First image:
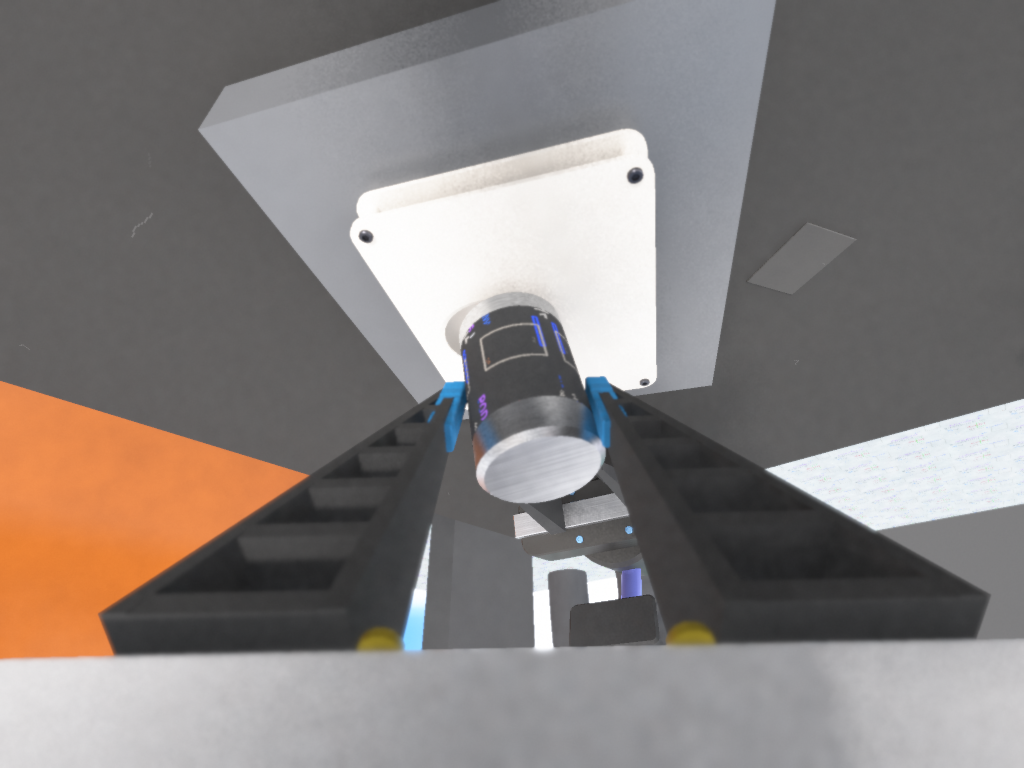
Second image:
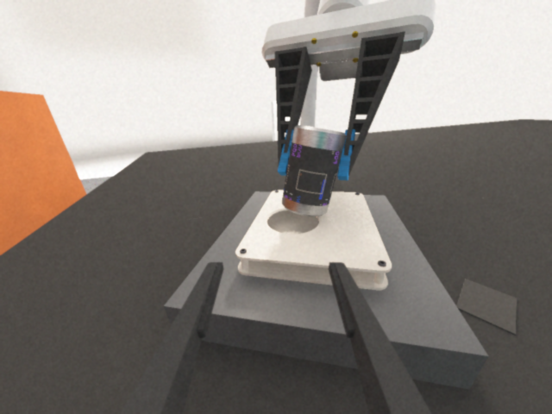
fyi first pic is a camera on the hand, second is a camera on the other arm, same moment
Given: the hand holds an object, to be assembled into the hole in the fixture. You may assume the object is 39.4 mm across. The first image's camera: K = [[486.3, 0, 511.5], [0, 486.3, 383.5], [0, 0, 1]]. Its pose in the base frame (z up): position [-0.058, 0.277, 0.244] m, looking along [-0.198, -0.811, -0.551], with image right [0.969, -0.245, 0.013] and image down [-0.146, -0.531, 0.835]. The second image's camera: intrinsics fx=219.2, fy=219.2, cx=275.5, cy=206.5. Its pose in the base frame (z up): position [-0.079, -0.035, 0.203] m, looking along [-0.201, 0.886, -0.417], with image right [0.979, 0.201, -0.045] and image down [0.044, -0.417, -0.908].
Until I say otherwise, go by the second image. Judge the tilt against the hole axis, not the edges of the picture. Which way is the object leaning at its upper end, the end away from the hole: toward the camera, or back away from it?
Back away from it

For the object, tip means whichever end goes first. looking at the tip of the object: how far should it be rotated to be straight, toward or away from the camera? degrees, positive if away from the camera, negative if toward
+6°

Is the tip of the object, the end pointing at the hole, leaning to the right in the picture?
No

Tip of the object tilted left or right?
Left

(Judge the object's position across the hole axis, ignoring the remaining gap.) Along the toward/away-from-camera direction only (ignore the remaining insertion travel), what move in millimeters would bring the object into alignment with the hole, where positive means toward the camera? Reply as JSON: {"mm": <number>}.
{"mm": 9.5}

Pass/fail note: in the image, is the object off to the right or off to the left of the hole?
Off to the right

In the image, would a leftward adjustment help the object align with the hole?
Yes
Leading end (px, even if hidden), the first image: (509, 330)
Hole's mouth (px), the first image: (496, 338)
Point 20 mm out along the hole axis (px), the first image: (496, 378)
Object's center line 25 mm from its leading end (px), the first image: (520, 376)
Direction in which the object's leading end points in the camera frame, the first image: [-0.16, -0.73, 0.67]
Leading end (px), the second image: (303, 208)
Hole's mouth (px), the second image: (292, 219)
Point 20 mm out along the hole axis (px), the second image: (292, 197)
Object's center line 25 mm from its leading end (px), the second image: (309, 179)
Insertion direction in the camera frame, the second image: [0.05, 0.91, 0.42]
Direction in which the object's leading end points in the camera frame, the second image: [-0.16, 0.93, 0.34]
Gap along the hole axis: 5.8 mm
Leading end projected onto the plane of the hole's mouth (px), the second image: (303, 214)
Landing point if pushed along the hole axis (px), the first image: (509, 319)
